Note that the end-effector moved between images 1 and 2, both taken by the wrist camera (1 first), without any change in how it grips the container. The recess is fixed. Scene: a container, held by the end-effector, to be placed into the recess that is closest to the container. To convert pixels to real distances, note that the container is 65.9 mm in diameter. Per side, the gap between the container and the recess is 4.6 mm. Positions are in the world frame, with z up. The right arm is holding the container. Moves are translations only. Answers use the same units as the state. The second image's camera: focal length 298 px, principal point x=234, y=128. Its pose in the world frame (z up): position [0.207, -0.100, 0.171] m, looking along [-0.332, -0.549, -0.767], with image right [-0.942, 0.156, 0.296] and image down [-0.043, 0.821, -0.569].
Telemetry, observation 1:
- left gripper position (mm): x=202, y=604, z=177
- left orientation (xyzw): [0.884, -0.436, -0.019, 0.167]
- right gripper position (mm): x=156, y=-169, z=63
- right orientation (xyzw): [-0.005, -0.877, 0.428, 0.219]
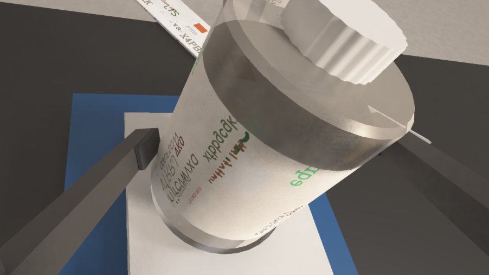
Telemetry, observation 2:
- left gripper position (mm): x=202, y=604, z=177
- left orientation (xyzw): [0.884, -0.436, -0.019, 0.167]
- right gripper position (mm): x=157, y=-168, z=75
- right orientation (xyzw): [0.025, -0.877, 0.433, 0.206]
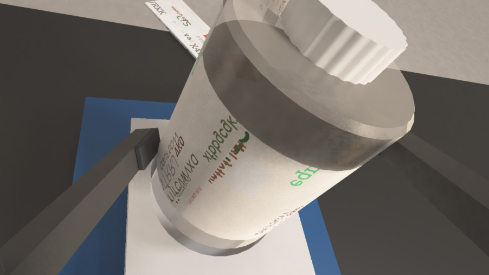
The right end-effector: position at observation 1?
x=156, y=-169, z=63
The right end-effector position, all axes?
x=157, y=-168, z=75
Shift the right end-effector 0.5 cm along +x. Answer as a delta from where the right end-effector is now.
x=5, y=0, z=0
